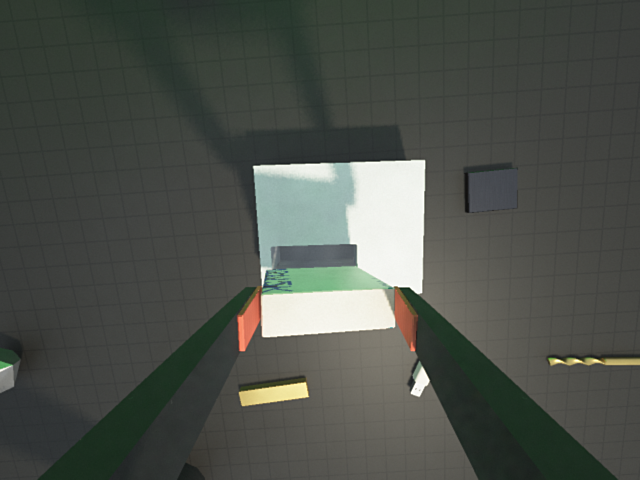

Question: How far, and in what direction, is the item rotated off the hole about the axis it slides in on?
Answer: 2 degrees clockwise
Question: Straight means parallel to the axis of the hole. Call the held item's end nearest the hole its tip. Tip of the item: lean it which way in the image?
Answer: Right
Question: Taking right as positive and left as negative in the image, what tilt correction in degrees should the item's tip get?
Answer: 9°
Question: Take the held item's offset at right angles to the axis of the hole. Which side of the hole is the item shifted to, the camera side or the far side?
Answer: The far side, 10.3 mm.
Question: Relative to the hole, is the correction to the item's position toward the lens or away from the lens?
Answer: Toward the lens
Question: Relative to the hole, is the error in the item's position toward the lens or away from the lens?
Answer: Away from the lens
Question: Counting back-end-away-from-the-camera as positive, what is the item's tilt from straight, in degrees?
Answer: -8 degrees
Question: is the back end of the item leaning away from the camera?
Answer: no
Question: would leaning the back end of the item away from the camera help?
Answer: yes
